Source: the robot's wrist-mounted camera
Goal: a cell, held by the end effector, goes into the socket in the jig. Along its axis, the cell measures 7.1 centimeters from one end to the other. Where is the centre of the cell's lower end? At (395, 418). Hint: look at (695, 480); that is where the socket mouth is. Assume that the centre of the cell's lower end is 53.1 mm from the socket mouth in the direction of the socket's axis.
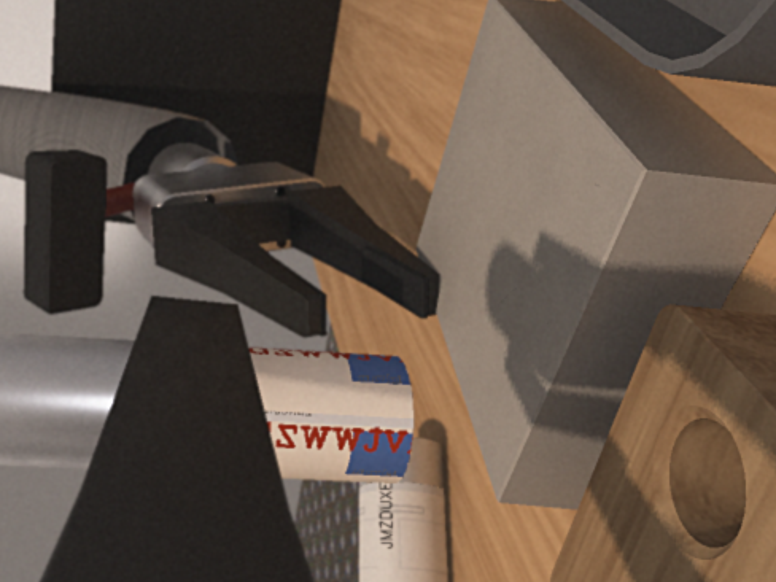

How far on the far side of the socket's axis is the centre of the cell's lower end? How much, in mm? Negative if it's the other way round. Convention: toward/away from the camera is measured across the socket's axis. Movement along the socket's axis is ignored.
-1.5

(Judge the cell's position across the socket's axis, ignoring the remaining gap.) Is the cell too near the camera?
Yes

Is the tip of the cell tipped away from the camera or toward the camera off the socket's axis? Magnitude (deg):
Away, 1 degree

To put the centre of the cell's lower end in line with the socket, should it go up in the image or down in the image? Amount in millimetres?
Down, 5.6 mm

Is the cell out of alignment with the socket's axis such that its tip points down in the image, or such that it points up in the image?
Up
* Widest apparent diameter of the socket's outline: 130 px
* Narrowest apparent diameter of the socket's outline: 77 px
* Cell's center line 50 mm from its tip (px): (97, 402)
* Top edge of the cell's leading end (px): (396, 355)
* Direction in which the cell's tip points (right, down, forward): [0.99, 0.07, 0.08]
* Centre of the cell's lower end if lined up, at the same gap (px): (391, 452)
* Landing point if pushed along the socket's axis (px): (699, 447)
